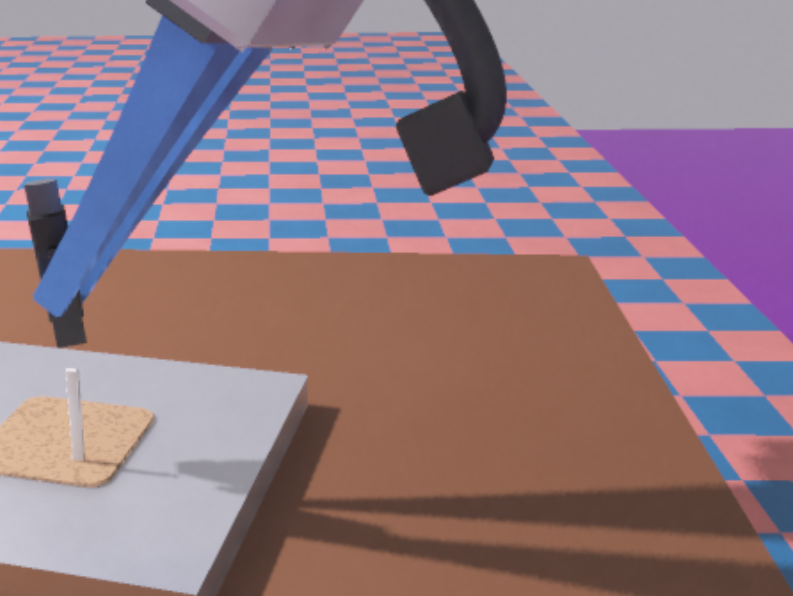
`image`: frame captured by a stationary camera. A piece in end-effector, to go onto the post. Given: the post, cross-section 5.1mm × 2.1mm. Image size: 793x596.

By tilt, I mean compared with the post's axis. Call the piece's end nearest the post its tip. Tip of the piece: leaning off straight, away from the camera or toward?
Away

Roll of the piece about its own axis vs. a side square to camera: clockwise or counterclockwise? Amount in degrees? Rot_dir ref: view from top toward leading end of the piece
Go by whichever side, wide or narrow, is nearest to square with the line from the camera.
Unclear from this view: probably between 5.0 degrees clockwise and 23.0 degrees counterclockwise. A closer look or another angle would help.

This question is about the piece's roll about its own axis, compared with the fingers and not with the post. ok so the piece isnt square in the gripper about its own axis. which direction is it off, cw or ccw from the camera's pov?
ccw

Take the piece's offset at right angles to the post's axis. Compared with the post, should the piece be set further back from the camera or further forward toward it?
Further forward

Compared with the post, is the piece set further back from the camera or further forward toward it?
Further back

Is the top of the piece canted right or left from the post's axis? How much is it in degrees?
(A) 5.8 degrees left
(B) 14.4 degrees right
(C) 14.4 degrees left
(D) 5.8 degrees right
A

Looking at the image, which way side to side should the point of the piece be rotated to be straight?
Left

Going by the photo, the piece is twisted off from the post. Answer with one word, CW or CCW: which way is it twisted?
CCW

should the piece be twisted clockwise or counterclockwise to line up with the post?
clockwise
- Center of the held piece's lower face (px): x=71, y=340
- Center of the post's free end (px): x=71, y=368
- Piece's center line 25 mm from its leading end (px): x=60, y=286
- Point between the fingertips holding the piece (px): x=56, y=303
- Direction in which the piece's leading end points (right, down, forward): [0.10, 0.84, 0.54]
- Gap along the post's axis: 0.85 cm
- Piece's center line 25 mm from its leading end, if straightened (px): x=66, y=282
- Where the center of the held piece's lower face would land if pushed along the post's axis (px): x=72, y=359
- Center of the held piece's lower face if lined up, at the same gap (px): x=70, y=349
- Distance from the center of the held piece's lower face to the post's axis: 0.88 cm
